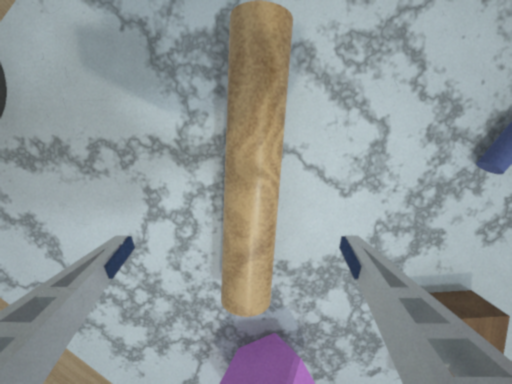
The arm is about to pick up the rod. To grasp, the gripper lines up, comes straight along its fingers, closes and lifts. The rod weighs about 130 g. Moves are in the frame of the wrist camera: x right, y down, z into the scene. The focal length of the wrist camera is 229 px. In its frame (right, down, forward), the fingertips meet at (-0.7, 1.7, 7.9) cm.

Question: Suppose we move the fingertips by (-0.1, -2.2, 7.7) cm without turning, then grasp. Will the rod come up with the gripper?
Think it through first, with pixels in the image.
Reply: Open fingertips: (192, 185) and (297, 184)
Their height above the table: 2.1 cm
Way in: clear.
The fingers overlap it by 1.8 cm from their tips.
Width at the pads: 3.7 cm
Once gripped, the pads press on it about 10° from head-on.
Weight: about 130 g
Center of mass: (252, 176)
The pads can hold that.
Answer: Yes.
